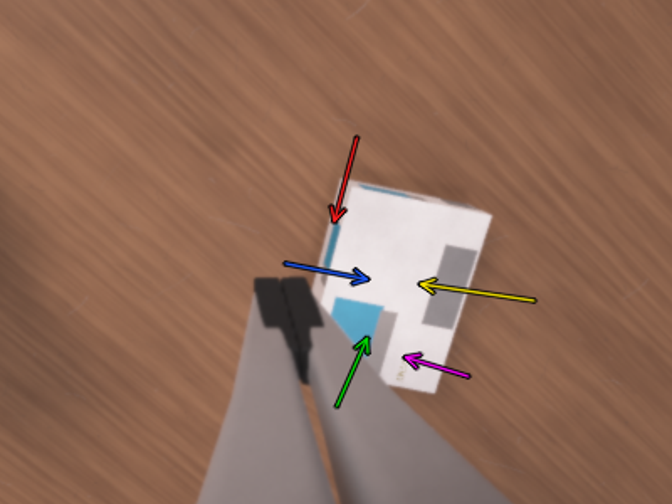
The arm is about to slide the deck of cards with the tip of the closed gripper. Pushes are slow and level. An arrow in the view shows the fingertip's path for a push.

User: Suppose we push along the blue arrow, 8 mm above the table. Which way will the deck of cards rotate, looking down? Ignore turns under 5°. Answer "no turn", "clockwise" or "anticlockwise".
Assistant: no turn
